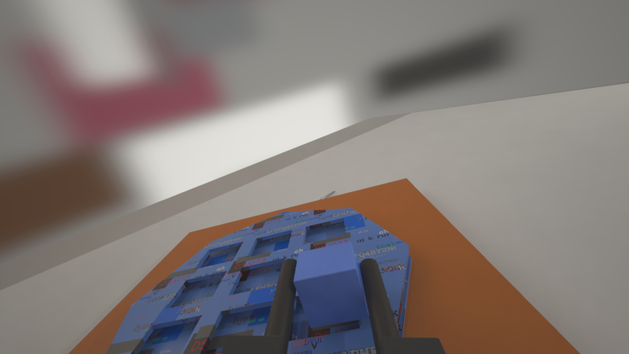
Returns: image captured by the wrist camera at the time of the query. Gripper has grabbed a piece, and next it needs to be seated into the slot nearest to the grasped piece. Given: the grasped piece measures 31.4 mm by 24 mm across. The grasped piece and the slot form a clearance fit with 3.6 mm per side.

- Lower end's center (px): (338, 305)
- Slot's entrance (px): (323, 310)
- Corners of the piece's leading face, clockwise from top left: (313, 294), (362, 284), (369, 318), (310, 328)
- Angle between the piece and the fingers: 91 deg
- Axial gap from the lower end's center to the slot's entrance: 2.3 mm
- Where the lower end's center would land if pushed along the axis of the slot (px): (339, 308)
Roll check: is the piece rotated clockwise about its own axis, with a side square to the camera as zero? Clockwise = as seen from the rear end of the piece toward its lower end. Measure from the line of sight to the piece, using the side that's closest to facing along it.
Yes
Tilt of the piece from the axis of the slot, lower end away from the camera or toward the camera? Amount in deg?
0 deg
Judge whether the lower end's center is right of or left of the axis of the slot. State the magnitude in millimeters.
Right, 9.1 mm
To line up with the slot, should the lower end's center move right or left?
Left
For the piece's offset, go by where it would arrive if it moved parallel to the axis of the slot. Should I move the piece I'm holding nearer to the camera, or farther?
I should move it farther.
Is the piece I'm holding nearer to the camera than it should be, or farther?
It's nearer than it should be.
